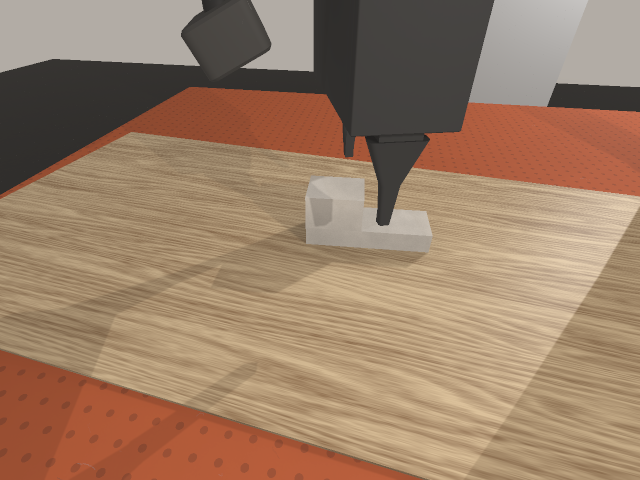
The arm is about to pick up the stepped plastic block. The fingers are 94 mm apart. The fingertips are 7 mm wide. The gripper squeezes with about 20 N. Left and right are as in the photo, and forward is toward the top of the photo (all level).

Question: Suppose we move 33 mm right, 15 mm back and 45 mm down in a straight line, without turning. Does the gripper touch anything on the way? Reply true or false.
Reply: false
